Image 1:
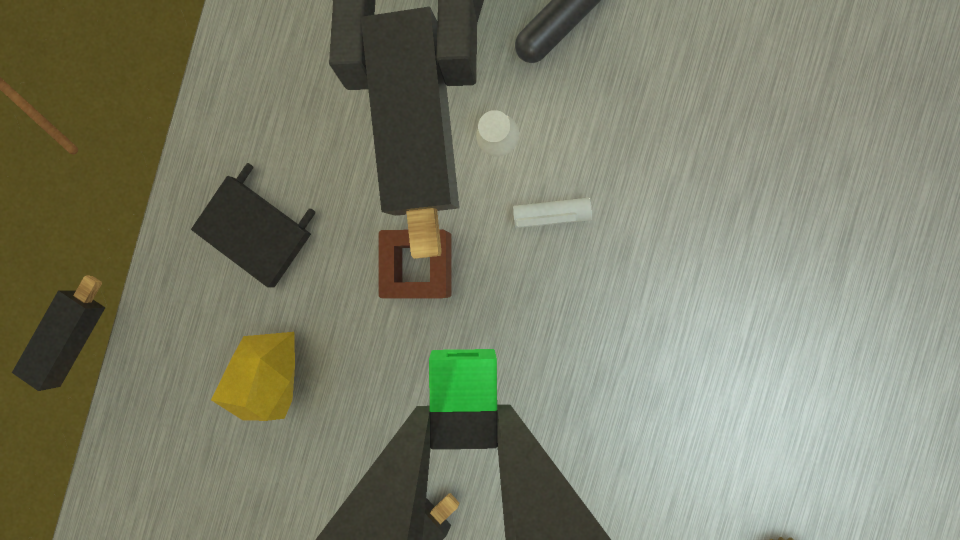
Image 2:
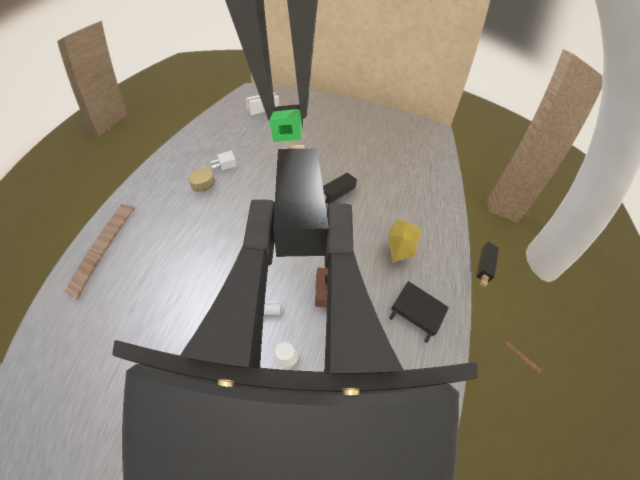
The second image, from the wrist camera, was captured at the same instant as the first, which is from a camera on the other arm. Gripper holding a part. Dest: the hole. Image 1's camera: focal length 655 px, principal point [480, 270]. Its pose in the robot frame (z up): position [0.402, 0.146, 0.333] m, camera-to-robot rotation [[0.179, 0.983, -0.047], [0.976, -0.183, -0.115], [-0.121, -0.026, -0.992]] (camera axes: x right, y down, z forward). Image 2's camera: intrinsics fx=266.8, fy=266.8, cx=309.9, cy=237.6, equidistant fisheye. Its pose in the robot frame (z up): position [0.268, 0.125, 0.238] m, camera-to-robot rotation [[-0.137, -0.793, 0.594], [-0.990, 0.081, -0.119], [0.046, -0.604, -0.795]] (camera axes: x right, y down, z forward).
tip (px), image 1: [426, 257]
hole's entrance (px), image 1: [462, 354]
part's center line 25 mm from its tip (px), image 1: [417, 165]
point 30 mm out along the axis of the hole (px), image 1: [461, 245]
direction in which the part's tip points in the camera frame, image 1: [0.10, 0.99, 0.01]
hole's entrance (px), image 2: [285, 129]
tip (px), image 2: [296, 148]
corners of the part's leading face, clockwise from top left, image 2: [290, 144], [303, 144], [302, 152], [290, 152]
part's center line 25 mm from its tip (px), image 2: [298, 176]
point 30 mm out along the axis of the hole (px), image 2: [278, 154]
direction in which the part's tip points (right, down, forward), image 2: [-0.06, -0.77, 0.64]
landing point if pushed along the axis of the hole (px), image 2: [300, 127]
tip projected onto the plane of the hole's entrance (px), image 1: [428, 355]

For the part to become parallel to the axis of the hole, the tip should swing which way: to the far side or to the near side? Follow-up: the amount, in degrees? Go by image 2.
0 degrees

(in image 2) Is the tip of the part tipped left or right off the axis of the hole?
left

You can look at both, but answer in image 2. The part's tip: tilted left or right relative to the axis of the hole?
left

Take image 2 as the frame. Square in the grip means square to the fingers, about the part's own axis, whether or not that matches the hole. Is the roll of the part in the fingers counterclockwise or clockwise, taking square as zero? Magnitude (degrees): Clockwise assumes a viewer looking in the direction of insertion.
0 degrees

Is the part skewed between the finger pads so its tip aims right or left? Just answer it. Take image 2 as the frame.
left

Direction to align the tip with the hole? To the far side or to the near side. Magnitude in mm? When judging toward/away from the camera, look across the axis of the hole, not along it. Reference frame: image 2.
far side, 3.6 mm

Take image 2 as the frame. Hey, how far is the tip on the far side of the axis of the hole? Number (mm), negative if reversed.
-3.6
